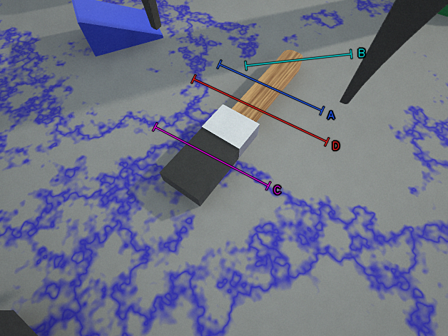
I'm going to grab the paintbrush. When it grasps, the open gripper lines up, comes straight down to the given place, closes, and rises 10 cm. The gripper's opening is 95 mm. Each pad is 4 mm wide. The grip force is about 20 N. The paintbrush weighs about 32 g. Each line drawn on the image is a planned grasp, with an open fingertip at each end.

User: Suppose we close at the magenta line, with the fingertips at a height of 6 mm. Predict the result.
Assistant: It's held firmly, and lifts cleanly.
